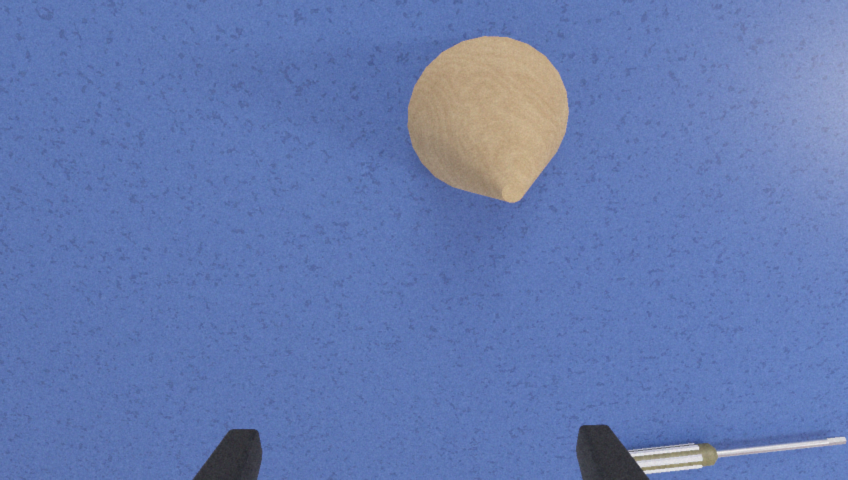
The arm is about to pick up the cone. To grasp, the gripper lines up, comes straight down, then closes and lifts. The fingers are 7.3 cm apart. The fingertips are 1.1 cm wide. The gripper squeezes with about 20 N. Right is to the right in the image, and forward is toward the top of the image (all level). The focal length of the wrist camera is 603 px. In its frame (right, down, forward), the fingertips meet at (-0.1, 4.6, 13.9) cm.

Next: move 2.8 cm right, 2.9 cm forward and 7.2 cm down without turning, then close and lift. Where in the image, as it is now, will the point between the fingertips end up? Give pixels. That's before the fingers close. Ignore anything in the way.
(508, 195)

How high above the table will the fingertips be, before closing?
7.8 cm

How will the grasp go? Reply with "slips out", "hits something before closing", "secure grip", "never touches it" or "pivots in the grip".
never touches it
